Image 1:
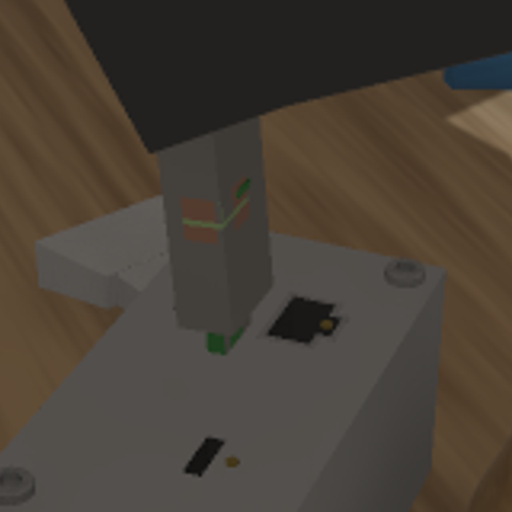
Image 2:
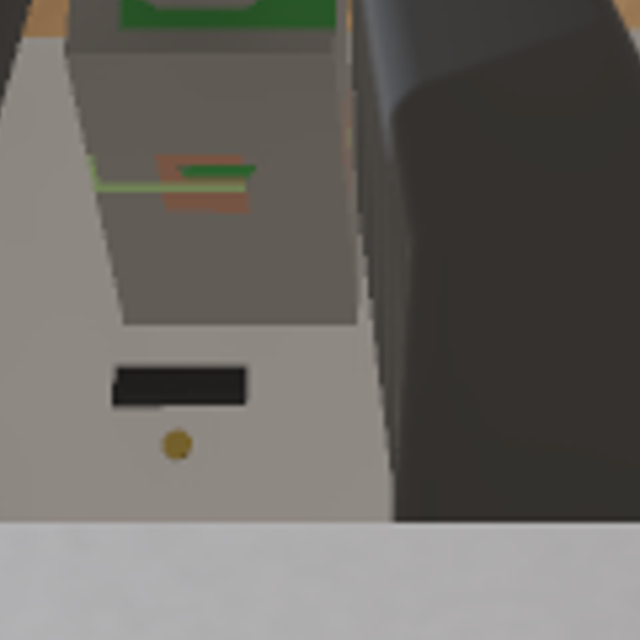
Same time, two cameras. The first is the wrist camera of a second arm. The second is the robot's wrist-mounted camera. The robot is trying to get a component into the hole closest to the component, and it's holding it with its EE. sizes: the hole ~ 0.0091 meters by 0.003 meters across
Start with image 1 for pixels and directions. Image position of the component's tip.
x=229, y=338
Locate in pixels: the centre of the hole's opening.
x=204, y=456
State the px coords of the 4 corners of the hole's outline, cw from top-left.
x=207, y=436, x=226, y=440, x=201, y=476, x=181, y=471
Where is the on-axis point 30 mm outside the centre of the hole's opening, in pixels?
x=200, y=274
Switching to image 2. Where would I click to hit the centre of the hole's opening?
x=180, y=385
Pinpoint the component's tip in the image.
x=250, y=306
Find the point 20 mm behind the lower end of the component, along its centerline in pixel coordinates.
x=226, y=140
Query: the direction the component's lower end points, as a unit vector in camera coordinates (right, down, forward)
[-0.01, 0.59, 0.81]
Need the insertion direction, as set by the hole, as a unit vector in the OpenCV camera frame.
[0.00, 0.51, 0.86]
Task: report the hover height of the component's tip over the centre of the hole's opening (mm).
16.6 mm
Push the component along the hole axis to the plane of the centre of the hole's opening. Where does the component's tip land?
x=270, y=404
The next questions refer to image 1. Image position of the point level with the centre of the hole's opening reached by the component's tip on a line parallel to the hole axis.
x=230, y=434
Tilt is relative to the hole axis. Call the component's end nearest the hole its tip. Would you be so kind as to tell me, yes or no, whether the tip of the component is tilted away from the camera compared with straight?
No
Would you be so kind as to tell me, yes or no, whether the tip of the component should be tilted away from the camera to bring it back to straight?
Yes
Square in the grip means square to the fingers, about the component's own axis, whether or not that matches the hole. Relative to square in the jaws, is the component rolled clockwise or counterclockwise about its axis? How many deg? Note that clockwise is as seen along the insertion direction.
0°
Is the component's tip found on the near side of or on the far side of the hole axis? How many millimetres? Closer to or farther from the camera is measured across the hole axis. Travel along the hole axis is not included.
far side, 5.0 mm
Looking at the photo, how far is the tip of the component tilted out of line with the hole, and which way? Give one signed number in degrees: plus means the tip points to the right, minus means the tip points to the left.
4°
